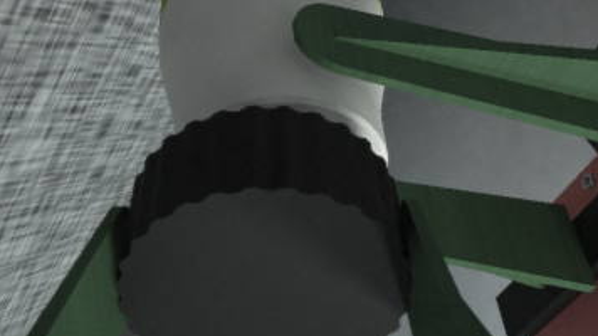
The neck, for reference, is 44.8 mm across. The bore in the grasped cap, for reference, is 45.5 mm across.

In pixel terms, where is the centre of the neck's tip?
(281, 177)
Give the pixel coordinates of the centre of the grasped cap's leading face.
(265, 212)
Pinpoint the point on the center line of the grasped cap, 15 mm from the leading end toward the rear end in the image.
(266, 272)
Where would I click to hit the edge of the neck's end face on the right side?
(384, 172)
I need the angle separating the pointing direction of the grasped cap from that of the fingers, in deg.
20
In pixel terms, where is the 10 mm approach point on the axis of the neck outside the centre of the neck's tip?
(283, 216)
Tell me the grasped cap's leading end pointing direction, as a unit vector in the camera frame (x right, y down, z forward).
[-0.05, -0.64, 0.77]
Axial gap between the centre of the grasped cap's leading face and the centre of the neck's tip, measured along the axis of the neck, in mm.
14.8 mm
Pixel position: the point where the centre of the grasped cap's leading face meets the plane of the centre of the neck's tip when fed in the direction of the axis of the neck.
(263, 154)
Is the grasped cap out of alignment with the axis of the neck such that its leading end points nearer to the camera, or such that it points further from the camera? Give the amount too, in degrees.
8° further
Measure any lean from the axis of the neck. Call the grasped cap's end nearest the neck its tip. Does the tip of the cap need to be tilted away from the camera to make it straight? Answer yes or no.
no
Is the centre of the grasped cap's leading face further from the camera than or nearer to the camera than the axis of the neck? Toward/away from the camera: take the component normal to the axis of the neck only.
Nearer
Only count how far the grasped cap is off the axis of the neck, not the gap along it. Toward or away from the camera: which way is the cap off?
Toward the camera
